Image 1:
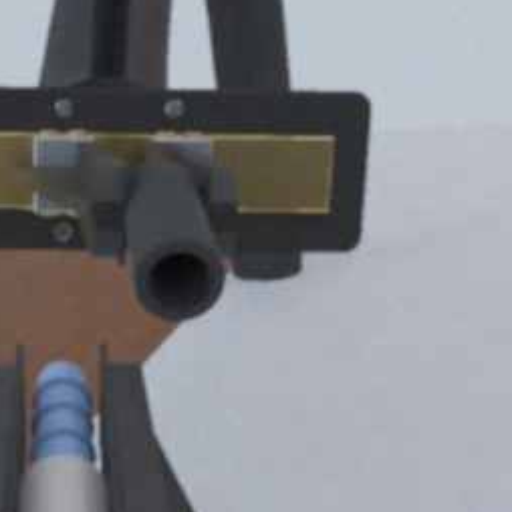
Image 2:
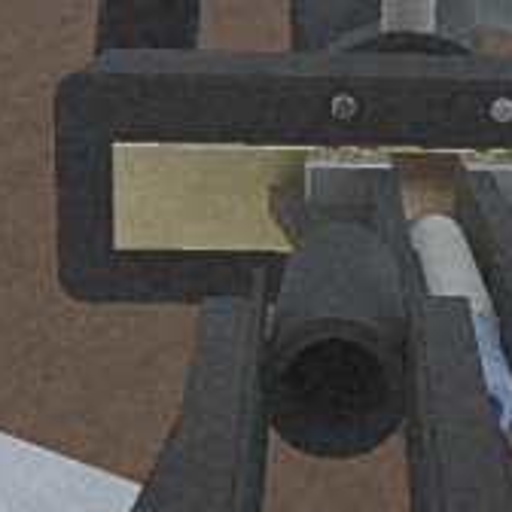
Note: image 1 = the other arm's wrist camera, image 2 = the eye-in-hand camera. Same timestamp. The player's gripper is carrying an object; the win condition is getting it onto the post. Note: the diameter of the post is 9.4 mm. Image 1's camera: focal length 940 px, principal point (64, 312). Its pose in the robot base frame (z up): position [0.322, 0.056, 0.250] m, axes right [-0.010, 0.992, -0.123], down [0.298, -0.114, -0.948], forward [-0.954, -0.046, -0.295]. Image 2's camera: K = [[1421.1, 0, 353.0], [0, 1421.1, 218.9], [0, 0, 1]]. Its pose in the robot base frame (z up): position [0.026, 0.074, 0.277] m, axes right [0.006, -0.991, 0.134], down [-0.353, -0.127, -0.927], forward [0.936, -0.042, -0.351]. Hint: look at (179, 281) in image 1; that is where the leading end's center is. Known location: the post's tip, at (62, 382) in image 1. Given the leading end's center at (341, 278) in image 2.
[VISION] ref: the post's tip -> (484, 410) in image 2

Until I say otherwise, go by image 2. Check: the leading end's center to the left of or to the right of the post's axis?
Left
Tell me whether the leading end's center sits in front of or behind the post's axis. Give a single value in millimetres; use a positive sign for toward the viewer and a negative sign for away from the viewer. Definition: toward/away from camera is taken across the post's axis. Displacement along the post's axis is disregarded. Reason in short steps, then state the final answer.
Image 2: leading end at (341, 278), post at (484, 410)
Image 1: leading end at (179, 281), post at (62, 382)
Let g be the gap along the axis, d the offset away from image 2's camera, and s the offset to the right in image 2
s ≈ -14.3 mm
In image 2 it looks -20.0 mm out along the axis: 0.35 g + 0.93 d + 0.11 s = -20.0
In image 1 it looks 15.0 mm out along the axis: 0.5 g - 0.85 d + 0.18 s = 15.0
Solving: g = 0.9 mm, d = -20.2 mm
So: +20.2
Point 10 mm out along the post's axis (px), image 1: (61, 352)
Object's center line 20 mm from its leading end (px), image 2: (338, 325)
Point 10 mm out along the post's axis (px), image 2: (493, 439)
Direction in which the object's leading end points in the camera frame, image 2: [0.01, -0.21, 0.98]
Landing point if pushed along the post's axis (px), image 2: (341, 276)
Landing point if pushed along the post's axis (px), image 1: (180, 284)
